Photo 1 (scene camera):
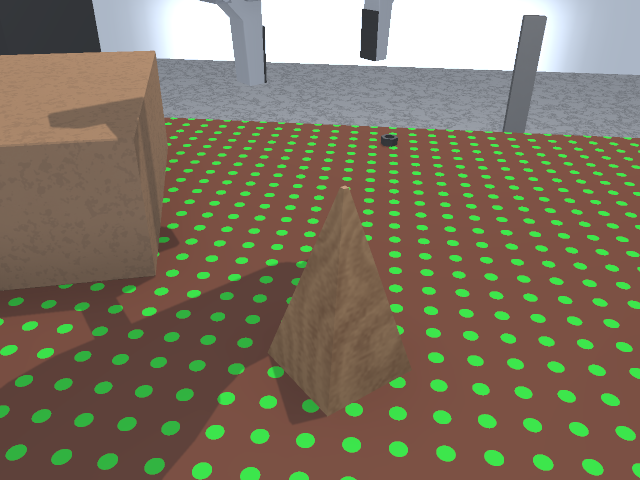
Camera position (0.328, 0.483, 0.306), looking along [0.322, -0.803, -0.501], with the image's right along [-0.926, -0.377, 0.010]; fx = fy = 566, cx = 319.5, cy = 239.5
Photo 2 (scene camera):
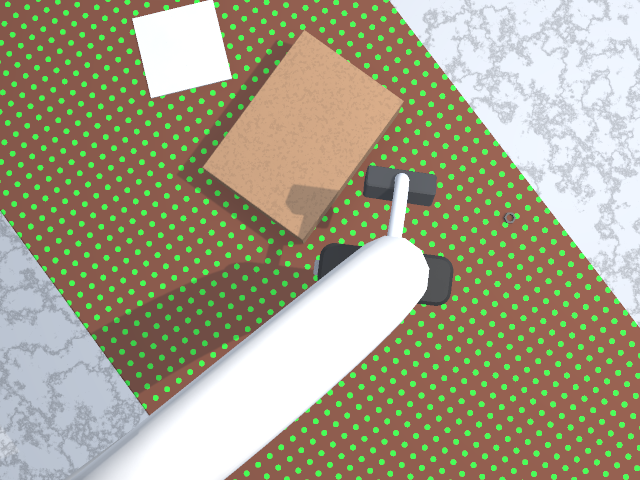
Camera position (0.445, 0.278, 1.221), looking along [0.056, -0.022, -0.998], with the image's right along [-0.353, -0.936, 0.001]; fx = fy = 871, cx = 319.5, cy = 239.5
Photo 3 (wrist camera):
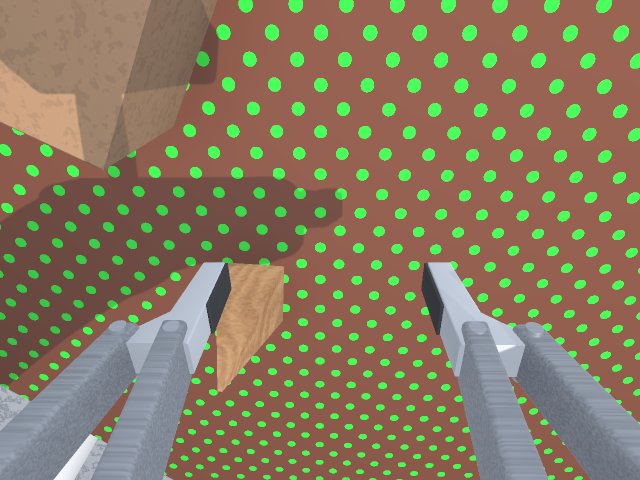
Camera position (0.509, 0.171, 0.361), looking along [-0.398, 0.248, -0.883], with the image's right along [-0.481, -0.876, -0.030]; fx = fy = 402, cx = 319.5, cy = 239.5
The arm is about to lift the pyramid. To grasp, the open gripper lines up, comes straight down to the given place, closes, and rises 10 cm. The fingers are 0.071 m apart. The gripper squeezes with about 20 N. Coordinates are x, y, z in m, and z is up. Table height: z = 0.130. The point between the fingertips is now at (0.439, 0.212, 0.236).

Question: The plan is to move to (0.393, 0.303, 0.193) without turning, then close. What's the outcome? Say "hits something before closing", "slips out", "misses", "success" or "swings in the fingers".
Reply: success
